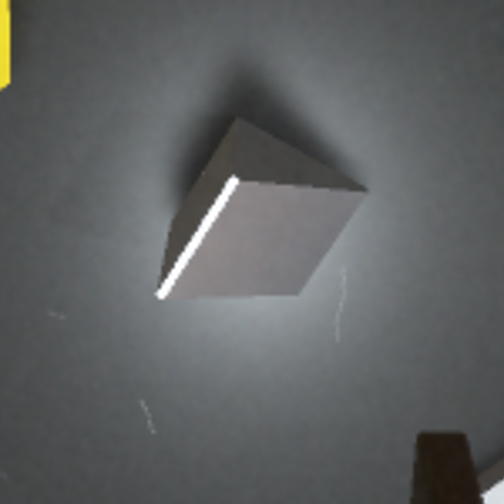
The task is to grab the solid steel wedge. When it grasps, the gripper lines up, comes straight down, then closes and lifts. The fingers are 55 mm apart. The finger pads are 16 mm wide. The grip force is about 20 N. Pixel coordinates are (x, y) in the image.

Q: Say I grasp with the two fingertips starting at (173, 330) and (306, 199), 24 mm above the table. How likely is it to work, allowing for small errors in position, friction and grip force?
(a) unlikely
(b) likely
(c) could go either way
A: c
